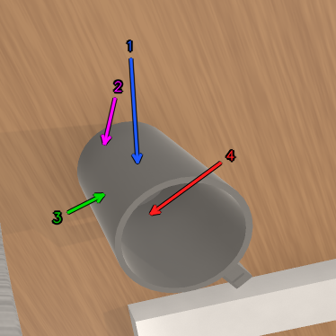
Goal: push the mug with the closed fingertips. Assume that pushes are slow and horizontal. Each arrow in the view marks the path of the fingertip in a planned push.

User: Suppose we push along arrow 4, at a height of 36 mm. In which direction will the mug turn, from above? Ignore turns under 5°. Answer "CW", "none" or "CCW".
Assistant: CW
